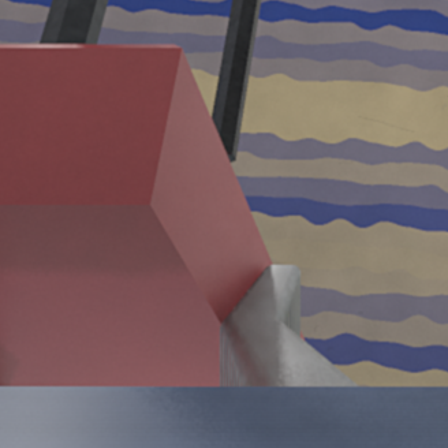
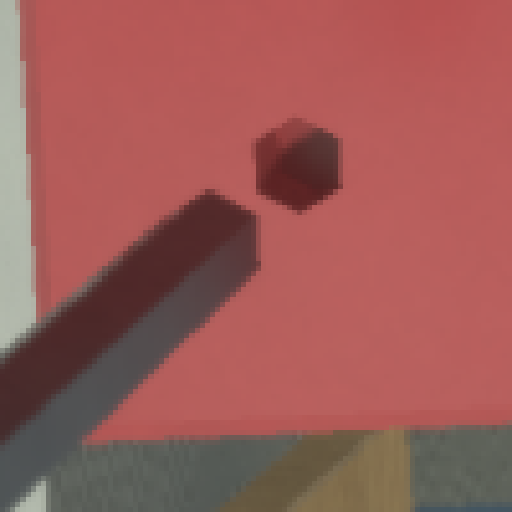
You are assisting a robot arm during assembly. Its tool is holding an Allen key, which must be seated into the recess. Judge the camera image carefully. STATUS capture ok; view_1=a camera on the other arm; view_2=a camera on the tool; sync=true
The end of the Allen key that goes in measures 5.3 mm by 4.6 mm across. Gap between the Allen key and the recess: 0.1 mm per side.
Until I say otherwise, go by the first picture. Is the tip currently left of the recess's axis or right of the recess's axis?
Left
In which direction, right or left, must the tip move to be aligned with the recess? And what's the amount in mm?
2.2 mm right
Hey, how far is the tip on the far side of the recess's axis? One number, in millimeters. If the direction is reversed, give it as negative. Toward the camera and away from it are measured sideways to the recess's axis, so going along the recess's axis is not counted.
-0.9
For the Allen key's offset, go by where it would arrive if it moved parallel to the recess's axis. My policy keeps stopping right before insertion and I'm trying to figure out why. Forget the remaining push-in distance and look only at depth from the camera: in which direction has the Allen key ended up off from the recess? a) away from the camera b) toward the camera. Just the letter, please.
b
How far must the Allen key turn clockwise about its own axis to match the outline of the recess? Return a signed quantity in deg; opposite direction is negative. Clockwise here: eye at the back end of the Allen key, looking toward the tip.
0
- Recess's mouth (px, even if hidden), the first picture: [205, 340]
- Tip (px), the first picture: [220, 158]
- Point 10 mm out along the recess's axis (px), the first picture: [215, 275]
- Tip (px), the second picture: [213, 242]
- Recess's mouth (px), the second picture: [297, 165]
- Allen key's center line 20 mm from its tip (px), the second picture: [109, 334]
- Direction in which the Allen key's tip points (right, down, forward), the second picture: [0.02, -0.02, 1.00]
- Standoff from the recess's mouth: 29.4 mm
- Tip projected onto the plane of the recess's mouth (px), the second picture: [329, 136]
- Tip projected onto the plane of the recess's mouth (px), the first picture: [190, 336]
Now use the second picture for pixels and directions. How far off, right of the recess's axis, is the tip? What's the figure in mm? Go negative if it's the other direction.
+1.8
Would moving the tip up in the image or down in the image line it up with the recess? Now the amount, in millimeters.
1.6 mm down
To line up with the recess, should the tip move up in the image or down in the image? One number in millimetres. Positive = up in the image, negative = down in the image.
-1.6
